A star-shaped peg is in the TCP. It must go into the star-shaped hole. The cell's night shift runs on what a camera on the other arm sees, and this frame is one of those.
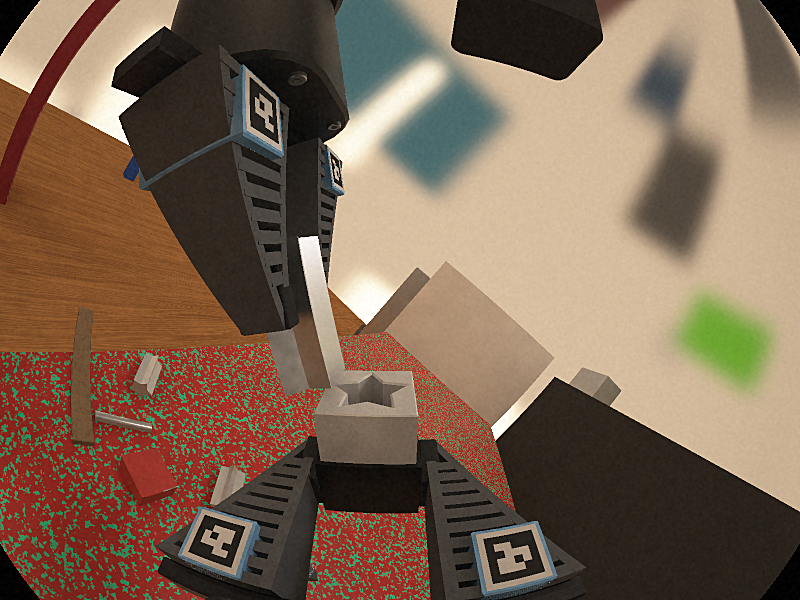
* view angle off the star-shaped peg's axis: 68.4°
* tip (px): [311, 379]
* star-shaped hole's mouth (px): [369, 389]
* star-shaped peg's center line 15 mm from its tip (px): [299, 335]
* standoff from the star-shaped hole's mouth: 2 mm
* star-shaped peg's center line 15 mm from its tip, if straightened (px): [307, 334]
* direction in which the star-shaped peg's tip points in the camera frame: [0.17, 0.97, 0.17]
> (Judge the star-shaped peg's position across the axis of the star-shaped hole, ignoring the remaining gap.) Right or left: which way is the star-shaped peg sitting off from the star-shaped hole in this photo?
left
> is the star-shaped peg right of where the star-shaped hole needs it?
no
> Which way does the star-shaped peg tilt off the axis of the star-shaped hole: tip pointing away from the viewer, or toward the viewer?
toward
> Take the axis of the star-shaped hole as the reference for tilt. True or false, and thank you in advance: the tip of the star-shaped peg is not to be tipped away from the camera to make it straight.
False
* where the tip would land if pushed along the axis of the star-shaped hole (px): [312, 385]
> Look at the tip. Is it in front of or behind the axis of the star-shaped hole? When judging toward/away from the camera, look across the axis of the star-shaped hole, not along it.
behind
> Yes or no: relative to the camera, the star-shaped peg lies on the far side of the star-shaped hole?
Yes
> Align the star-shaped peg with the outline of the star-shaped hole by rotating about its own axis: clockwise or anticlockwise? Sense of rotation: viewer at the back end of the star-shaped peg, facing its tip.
clockwise
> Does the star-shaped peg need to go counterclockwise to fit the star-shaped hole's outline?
No
